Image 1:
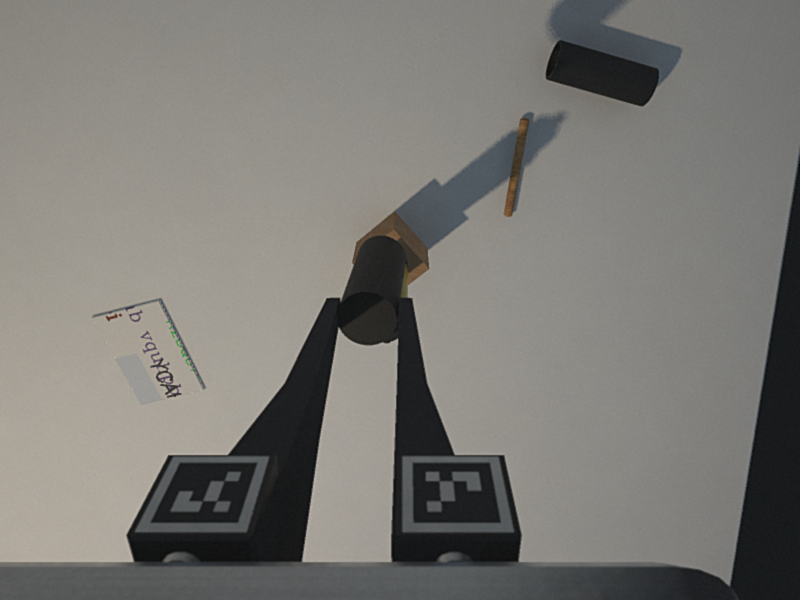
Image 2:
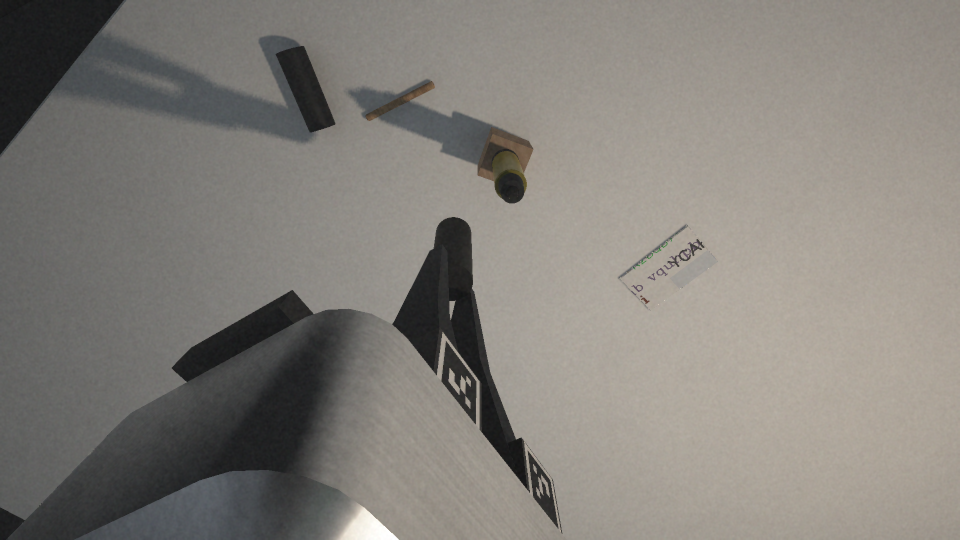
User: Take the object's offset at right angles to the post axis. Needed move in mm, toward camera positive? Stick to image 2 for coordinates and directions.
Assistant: 17.4 mm
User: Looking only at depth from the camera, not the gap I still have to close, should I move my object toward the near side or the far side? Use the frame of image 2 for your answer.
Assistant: Toward the near side.
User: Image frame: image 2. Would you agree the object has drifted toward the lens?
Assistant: No
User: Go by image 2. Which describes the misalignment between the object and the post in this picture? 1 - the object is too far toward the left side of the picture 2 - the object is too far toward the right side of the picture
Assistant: 1
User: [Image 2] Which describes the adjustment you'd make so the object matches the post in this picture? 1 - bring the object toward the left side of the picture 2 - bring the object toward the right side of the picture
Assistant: 2
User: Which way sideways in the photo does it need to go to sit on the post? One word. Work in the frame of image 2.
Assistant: right
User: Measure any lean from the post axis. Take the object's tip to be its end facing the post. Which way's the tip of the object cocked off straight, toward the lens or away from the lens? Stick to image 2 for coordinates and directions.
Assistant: Toward
